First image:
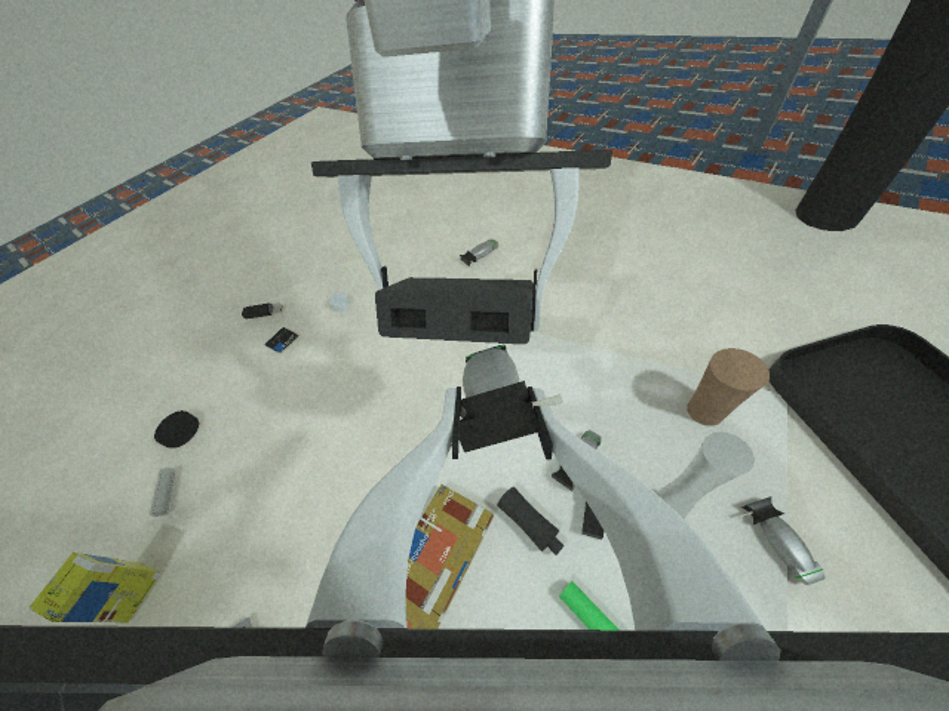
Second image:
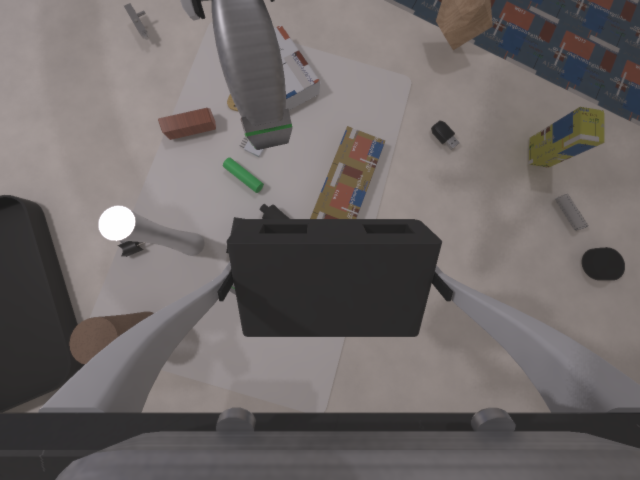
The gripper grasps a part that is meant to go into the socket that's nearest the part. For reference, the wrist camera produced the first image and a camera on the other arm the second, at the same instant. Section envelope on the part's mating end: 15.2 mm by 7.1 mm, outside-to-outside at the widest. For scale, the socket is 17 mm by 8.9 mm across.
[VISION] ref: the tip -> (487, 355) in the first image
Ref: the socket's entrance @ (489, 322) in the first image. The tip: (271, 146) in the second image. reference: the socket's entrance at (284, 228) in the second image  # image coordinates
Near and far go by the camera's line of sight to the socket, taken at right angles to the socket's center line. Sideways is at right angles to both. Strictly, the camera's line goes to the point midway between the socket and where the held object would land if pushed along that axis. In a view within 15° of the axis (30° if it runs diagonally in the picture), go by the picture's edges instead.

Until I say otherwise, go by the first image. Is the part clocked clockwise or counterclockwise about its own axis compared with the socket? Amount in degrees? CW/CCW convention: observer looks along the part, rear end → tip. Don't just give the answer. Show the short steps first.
Across its tip, its midline runs from (474, 359) to (501, 351)
Matched to the socket, that would run from (473, 355) to (501, 355)
So it's rolled about 18° counterclockwise
So: counterclockwise, 18 deg

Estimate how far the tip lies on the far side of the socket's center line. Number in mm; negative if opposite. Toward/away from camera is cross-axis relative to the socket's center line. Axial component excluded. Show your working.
The first image: tip at (487, 355), socket at (489, 322)
The second image: tip at (271, 146), socket at (284, 228)
Let g be the gap along the axis, d the offset away from the first image's camera, and s the offset to the right in the first image
s ≈ 5.4 mm
In the first image it looks 11.4 mm out along the axis: 0.29 g + 0.96 d - 0.05 s = 11.4
In the second image it looks 28.3 mm out along the axis: 0.92 g + 0.33 d + 0.2 s = 28.3
Solving: g = 28.3 mm, d = 3.6 mm
So: 3.6

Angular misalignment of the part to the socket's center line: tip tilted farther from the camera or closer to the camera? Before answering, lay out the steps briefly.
Tip at (487, 355)
50 mm back along its center line: (496, 421)
If it were straight, that would be at (461, 419)
The difference has a component of 11.8 px closer to the camera
At about 3.33 px/mm, that's 11.8 / 3.33 = 3.5 mm
Its rear end leans asin(3.5 / 50) = 4° that way, so its tip points farther from the camera
So: farther

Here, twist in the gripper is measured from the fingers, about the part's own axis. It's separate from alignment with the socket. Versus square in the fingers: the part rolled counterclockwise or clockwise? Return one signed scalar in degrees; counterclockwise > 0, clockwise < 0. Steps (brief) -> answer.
Across its tip, its midline runs from (474, 359) to (501, 351)
Square in the fingers, that would run from (473, 355) to (501, 355)
So it's rolled about 18° counterclockwise
So: 18

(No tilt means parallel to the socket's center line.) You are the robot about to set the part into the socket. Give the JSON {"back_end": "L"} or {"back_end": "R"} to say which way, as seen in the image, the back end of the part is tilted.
{"back_end": "R"}

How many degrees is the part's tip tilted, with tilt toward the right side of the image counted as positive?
-10°
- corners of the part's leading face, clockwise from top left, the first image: (472, 353), (499, 345), (503, 356), (476, 365)
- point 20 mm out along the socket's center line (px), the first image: (482, 334)
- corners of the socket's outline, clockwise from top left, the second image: (264, 223), (307, 223), (306, 233), (259, 233)
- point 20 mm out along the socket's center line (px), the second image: (281, 173)
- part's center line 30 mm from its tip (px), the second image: (245, 38)
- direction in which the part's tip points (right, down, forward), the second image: [0.18, 0.88, 0.44]
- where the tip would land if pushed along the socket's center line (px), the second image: (277, 222)
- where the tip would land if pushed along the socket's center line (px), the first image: (496, 334)

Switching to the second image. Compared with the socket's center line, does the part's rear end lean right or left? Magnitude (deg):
left, 10 deg
